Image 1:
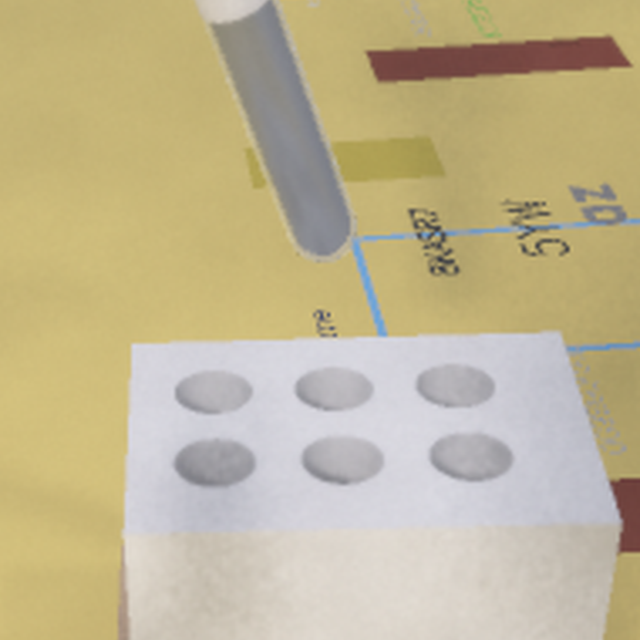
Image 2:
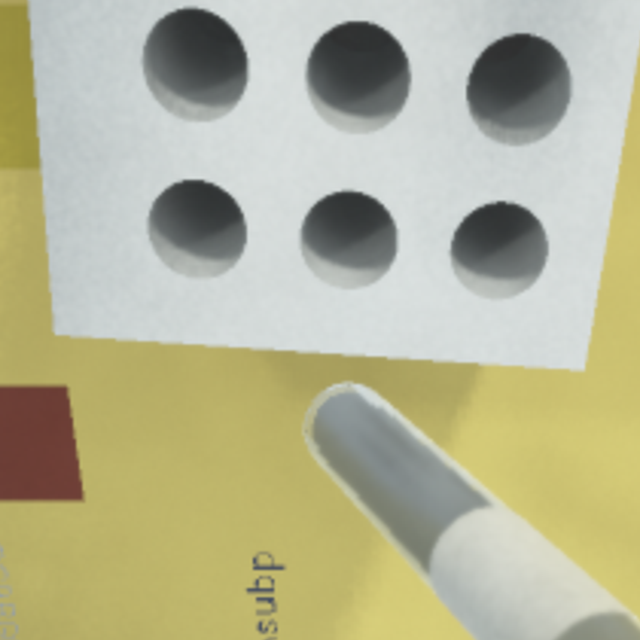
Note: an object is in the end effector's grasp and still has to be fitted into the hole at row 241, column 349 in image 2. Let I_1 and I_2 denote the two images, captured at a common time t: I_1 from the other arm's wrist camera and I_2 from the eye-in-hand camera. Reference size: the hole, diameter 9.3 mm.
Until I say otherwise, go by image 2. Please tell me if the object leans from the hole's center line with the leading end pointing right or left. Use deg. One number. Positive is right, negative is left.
-18.2
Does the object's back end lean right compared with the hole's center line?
Yes
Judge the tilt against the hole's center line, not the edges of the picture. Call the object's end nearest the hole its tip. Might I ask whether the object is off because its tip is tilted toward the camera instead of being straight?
No
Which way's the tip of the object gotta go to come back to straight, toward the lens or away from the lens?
Toward
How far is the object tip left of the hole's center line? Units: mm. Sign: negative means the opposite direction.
0.3
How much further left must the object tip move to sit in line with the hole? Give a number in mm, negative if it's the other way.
-0.3
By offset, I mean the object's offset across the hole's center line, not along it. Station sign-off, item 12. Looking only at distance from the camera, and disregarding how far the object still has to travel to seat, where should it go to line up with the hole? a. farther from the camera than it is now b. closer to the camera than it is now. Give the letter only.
b
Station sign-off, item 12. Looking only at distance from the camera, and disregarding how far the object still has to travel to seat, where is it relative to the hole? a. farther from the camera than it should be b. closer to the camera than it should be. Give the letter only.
a
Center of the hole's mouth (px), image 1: (334, 388)
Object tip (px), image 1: (332, 253)
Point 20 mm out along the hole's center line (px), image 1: (338, 238)
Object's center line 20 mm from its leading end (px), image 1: (282, 120)
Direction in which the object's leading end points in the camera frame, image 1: [0.36, 0.63, 0.69]
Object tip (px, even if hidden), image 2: (335, 416)
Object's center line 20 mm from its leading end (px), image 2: (408, 487)
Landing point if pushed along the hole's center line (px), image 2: (338, 368)
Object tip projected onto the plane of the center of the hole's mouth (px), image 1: (329, 332)
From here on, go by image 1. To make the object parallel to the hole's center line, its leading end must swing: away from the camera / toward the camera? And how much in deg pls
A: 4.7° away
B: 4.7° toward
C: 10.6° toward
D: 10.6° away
C
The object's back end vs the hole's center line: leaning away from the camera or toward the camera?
Toward
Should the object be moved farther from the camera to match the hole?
No
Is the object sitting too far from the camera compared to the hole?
Yes
